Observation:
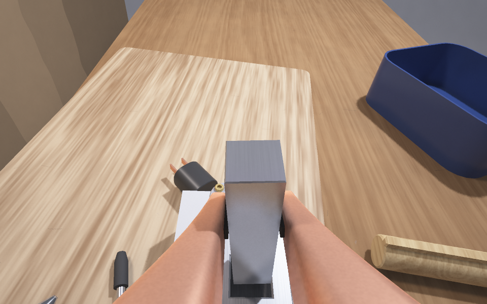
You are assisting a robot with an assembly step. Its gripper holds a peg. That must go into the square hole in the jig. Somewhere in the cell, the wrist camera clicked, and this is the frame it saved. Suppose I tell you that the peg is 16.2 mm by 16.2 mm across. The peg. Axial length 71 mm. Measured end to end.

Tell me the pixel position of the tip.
[251, 265]

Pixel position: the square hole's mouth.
[250, 275]

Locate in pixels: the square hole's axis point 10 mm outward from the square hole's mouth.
[252, 266]

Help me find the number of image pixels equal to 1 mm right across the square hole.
2.2

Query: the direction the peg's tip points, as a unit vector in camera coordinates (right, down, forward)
[0.01, 0.70, 0.72]

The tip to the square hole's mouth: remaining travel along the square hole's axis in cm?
0.54 cm

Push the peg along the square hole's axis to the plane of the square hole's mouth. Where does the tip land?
[250, 270]

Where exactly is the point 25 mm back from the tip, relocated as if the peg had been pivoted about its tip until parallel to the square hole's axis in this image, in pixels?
[257, 238]

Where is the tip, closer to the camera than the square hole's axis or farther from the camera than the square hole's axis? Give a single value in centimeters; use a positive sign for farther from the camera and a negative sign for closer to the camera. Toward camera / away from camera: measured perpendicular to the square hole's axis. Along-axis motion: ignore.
0.21

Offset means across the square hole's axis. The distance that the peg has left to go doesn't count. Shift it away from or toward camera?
Toward

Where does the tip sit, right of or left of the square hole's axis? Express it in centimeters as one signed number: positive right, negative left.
-0.05

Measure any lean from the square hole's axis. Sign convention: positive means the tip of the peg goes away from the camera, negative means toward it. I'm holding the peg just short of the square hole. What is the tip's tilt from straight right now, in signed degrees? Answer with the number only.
2

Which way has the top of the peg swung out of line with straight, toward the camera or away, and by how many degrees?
Toward the camera, 2°

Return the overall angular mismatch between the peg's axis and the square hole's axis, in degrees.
5
